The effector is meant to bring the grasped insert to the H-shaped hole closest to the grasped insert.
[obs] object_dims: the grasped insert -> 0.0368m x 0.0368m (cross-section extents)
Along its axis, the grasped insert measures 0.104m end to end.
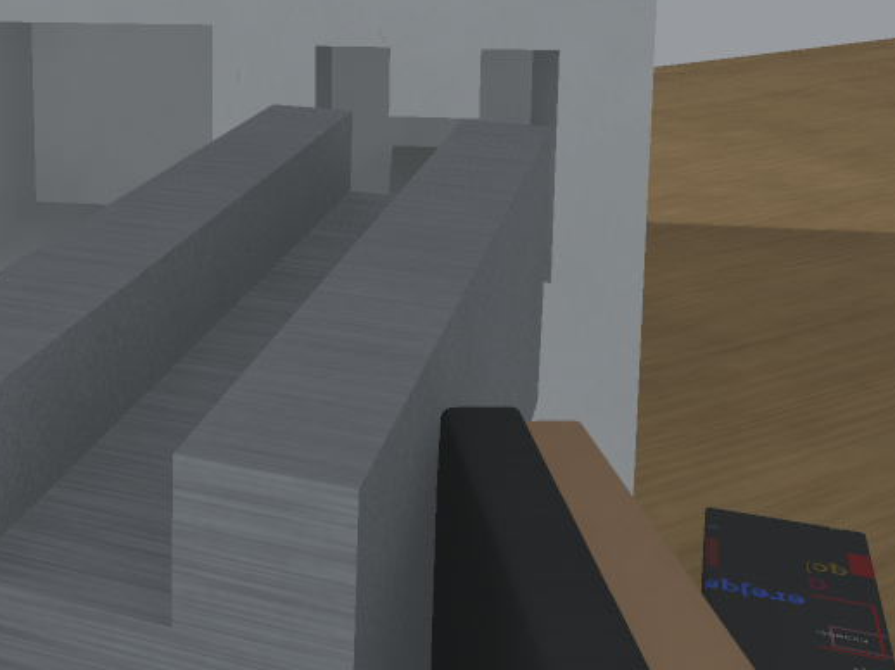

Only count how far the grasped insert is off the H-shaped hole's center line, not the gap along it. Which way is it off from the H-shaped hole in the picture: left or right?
Left
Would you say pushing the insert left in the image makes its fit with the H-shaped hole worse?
Yes
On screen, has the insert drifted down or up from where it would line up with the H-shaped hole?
Down
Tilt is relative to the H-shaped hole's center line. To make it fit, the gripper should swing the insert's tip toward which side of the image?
Left
